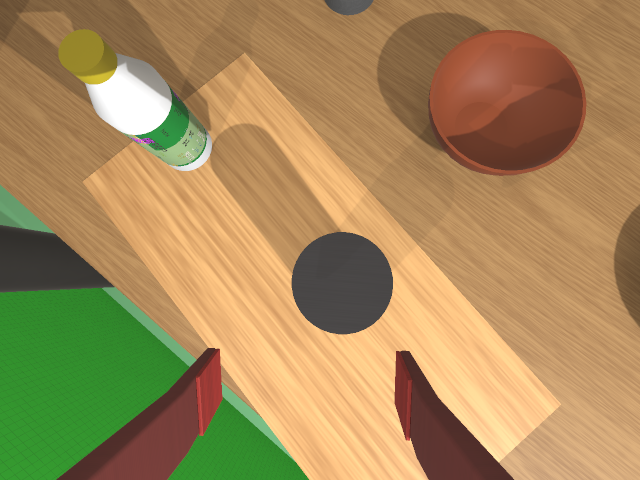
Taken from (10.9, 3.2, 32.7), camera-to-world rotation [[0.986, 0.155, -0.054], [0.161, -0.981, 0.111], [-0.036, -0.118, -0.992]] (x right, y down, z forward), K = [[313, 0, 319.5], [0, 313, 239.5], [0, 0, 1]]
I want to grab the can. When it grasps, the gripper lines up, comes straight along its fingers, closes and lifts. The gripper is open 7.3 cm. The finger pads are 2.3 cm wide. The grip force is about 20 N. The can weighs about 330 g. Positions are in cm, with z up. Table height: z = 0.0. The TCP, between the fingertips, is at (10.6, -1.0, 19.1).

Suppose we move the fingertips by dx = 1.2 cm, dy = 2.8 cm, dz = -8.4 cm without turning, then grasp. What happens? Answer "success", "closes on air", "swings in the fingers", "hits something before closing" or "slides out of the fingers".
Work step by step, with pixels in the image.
Open fingertips: (288, 299) and (393, 300)
Their height above the table: 10.7 cm
Way in: clear.
The fingers overlap it by 1.9 cm from their tips.
Width at the pads: 6.5 cm
Once gripped, the pads press on it head-on.
Weight: about 330 g
Center of mass: (339, 281)
The pads can hold that.
Answer: success

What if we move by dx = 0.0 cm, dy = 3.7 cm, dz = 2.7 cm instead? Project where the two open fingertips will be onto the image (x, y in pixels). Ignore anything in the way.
(214, 290) and (425, 292)

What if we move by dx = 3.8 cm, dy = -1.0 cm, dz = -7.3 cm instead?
(315, 365) and (430, 367)

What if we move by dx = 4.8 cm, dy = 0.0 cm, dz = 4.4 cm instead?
(334, 454) and (608, 461)

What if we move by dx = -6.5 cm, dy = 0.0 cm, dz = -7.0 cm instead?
(162, 323) and (272, 324)

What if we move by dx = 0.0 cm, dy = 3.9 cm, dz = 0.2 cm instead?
(237, 282) and (408, 283)

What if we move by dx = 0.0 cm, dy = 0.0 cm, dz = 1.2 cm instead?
(210, 383) and (401, 387)

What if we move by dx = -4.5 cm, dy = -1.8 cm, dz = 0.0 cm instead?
(110, 398) and (281, 401)

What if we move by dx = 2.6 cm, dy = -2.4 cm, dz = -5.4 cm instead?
(288, 395) and (415, 397)
